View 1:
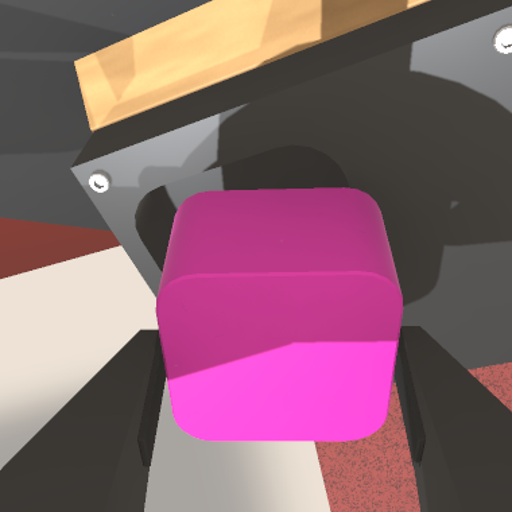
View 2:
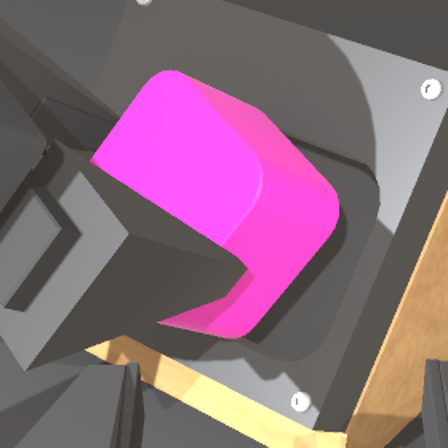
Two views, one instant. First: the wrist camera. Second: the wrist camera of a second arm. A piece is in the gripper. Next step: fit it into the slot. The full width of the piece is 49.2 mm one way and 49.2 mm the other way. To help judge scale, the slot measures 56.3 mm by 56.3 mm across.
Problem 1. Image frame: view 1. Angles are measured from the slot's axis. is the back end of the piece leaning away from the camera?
no
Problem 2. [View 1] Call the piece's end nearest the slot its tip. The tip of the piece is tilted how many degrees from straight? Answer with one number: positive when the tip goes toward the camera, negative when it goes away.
-4°
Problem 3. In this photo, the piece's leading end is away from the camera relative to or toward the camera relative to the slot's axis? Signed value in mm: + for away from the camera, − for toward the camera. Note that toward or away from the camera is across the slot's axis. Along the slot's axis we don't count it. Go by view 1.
-1
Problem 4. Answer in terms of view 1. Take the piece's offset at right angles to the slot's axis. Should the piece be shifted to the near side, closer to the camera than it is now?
No
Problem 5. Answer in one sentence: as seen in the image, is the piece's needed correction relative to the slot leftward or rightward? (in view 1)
Its needed correction is leftward.
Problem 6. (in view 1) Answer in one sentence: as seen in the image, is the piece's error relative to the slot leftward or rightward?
Its error is rightward.
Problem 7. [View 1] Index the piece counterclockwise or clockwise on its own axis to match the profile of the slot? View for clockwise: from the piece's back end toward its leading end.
Counterclockwise
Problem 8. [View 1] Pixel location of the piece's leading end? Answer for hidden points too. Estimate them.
(277, 275)
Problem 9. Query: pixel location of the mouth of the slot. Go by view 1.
(261, 258)
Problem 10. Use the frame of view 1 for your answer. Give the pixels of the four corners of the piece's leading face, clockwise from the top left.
(172, 192), (382, 187), (366, 345), (192, 347)
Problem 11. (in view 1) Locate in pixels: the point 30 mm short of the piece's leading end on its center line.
(278, 356)
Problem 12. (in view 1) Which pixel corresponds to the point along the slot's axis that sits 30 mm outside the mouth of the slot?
(245, 338)
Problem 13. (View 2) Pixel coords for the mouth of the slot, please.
(264, 238)
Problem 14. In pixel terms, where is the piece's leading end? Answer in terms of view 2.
(239, 222)
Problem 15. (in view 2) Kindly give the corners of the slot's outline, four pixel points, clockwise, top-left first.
(221, 107), (396, 172), (310, 377), (146, 298)
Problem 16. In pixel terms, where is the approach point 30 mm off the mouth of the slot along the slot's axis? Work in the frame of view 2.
(205, 218)
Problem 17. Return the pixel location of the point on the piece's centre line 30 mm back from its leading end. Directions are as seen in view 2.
(166, 197)
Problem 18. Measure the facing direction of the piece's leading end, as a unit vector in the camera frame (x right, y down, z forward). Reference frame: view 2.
[0.61, 0.12, 0.78]
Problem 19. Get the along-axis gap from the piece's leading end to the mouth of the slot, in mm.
7 mm
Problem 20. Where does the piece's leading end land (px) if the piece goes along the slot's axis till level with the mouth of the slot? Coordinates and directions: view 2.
(252, 226)
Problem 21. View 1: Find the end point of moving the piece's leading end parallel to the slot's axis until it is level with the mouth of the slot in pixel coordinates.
(280, 258)
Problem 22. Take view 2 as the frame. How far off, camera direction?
5 mm too far from the camera.
